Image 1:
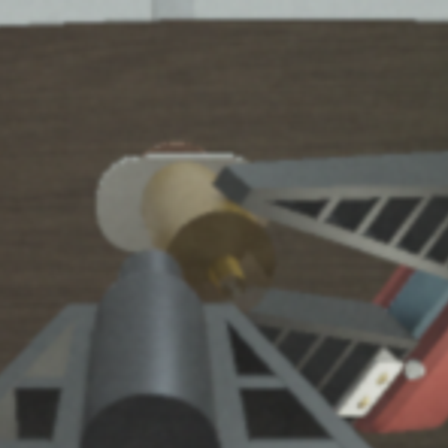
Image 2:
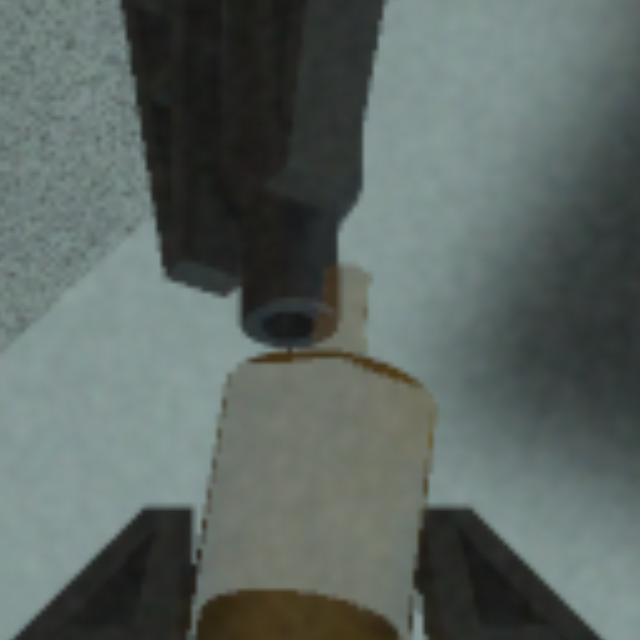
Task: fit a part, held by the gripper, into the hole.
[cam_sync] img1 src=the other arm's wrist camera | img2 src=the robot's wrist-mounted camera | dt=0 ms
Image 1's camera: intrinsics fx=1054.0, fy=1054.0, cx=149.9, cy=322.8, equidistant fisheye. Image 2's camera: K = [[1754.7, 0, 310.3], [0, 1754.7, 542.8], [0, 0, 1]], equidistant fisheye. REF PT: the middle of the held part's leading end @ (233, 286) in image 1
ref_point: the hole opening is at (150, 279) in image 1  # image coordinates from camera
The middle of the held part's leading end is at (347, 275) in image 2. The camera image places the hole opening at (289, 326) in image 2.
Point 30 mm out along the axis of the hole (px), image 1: (150, 217)
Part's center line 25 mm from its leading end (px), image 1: (209, 247)
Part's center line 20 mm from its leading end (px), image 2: (319, 482)
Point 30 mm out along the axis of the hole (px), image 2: (288, 629)
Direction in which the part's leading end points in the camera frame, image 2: [0.13, -0.92, 0.38]
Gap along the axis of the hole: 1.4 mm
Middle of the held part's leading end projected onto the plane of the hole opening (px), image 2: (347, 262)
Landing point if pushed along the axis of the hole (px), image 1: (233, 290)
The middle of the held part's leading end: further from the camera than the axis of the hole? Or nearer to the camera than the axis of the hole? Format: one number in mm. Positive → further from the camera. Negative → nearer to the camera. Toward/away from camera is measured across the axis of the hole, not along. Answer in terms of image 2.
-11.0
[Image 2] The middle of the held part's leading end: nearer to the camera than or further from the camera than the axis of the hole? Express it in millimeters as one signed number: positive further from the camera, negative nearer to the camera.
-11.0
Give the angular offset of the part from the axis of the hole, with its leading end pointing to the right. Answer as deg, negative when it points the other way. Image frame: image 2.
7
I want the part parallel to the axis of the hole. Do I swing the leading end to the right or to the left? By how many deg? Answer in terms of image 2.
7 degrees left
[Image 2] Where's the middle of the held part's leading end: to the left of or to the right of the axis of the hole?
Right
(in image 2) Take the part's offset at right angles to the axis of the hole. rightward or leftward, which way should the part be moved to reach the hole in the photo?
leftward
